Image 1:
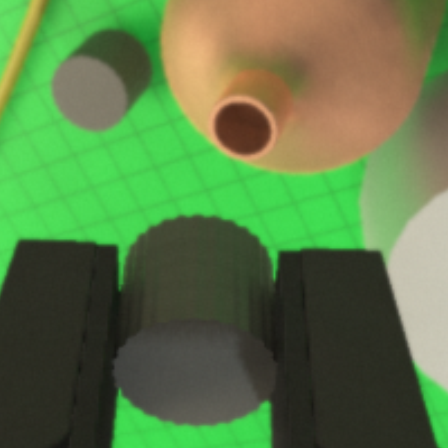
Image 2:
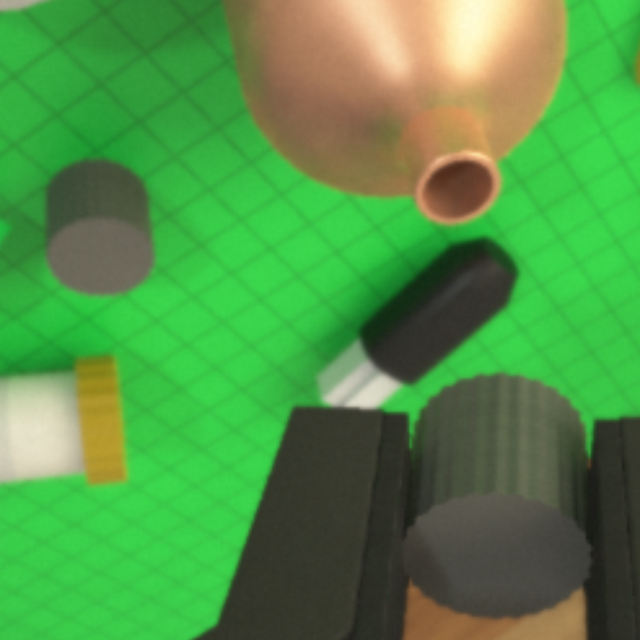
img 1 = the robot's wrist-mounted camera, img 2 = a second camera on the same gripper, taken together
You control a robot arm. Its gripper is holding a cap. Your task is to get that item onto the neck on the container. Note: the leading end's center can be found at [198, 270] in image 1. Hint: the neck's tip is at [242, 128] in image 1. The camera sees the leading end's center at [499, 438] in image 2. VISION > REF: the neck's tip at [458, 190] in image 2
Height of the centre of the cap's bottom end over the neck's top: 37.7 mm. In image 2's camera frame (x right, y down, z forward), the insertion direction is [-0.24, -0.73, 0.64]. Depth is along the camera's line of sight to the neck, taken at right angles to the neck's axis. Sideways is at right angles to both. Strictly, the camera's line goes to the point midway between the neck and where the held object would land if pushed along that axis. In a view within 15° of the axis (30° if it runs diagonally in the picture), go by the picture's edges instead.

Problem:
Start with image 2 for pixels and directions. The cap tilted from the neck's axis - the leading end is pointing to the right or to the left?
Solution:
Right
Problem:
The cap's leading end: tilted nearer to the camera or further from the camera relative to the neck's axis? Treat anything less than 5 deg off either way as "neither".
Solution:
Further
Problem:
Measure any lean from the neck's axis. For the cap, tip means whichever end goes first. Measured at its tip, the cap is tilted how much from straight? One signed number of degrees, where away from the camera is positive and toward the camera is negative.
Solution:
+12°
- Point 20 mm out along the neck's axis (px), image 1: [201, 195]
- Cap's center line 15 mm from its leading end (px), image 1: [195, 369]
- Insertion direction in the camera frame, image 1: [0.34, -0.52, 0.79]
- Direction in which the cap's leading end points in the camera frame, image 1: [0.05, -0.66, 0.75]
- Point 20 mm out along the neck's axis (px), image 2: [501, 302]
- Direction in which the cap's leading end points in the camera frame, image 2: [0.05, -0.66, 0.75]
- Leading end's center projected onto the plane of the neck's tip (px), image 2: [417, 203]
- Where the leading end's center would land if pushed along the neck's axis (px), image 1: [276, 127]
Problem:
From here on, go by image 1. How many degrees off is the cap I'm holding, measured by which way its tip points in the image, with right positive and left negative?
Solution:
-18°
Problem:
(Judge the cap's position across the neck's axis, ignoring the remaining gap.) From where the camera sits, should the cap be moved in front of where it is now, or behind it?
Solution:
behind
